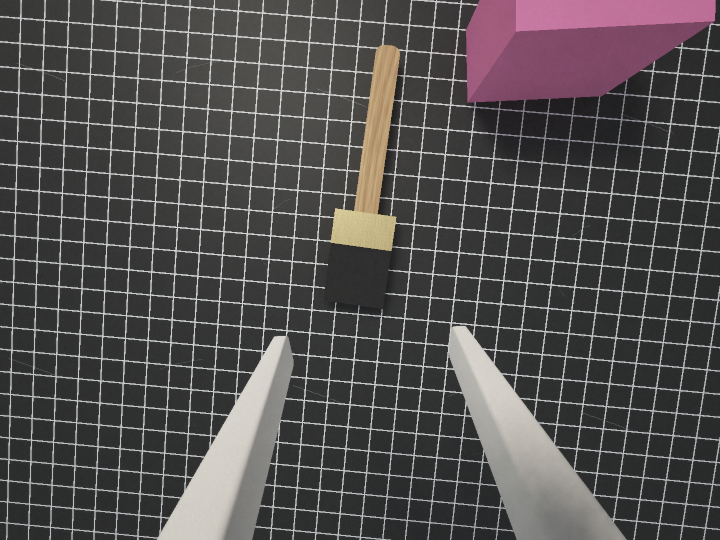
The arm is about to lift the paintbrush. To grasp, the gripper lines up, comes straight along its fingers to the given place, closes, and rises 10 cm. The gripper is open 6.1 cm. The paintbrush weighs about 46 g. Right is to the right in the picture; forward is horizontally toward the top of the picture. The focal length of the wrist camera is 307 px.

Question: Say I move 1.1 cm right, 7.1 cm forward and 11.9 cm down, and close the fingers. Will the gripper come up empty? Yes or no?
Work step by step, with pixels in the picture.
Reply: Open fingertips: (341, 208) and (421, 203)
Their height above the table: 1.2 cm
Way in: a finger hits the paintbrush at (337, 217).
Answer: Yes
